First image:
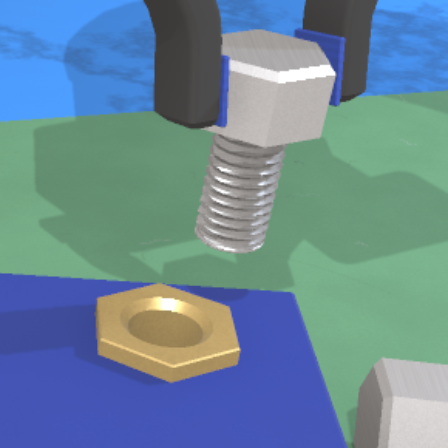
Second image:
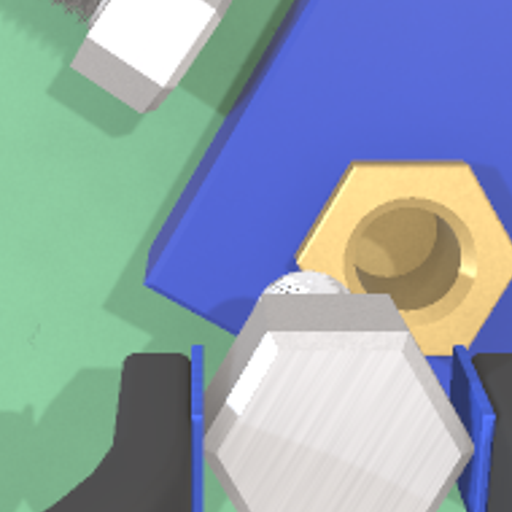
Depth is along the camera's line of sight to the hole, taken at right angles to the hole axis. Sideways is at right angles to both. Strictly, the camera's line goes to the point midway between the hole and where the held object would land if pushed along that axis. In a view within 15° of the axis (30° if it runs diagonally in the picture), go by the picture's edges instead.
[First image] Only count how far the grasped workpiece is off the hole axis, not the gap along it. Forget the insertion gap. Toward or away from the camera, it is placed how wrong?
Too far away from the camera
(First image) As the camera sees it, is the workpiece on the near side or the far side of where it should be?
the far side
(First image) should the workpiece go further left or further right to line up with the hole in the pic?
further left
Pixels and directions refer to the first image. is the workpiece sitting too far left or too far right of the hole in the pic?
too far right
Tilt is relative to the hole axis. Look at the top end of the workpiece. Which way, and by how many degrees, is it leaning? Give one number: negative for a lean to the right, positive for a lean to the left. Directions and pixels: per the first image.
-2°
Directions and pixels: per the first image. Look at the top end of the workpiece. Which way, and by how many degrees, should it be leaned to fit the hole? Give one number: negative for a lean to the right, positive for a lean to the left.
+2°
